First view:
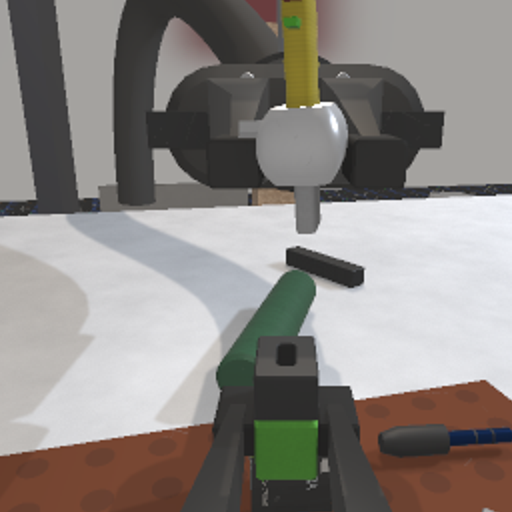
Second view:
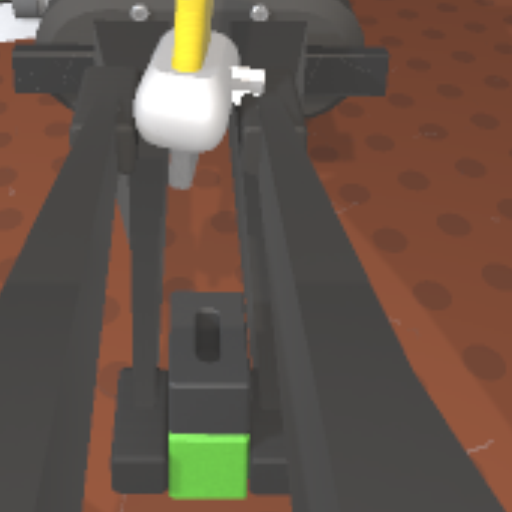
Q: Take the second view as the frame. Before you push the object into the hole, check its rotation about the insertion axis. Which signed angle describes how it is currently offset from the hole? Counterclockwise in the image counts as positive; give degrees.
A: -9.8°
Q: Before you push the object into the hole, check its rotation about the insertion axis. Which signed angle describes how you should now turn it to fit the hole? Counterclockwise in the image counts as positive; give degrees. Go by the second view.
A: +9.8°
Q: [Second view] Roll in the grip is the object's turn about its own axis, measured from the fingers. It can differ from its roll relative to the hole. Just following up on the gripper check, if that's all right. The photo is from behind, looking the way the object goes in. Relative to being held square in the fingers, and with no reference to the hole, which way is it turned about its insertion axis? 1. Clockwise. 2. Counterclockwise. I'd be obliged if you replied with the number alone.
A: 1
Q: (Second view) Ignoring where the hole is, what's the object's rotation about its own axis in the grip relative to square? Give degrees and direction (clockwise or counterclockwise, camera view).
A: 9.7° clockwise
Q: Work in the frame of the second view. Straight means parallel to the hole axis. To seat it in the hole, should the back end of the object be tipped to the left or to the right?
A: left
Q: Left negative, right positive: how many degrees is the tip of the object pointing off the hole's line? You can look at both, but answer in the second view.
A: -3.3°
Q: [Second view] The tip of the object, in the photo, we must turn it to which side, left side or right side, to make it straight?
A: right
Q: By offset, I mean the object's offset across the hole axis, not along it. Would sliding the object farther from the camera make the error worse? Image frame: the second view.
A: Yes
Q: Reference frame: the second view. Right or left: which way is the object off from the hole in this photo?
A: It's off to the left.
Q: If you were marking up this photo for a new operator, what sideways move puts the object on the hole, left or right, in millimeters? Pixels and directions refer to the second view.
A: Right, 3.9 mm
